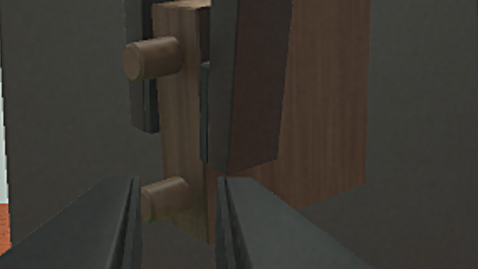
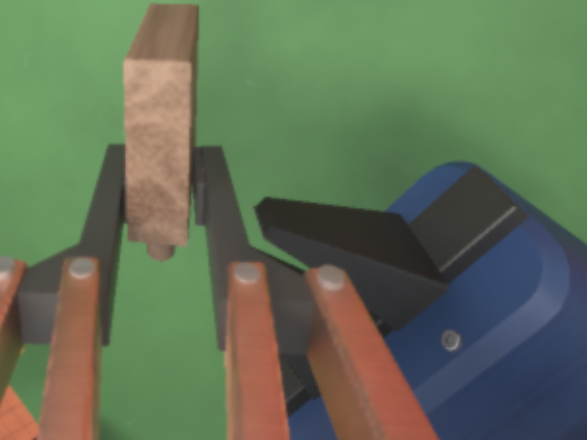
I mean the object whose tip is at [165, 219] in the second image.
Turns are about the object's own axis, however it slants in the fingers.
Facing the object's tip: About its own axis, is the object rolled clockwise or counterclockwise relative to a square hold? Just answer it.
counterclockwise
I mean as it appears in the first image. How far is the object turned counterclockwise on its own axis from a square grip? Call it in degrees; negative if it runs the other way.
5
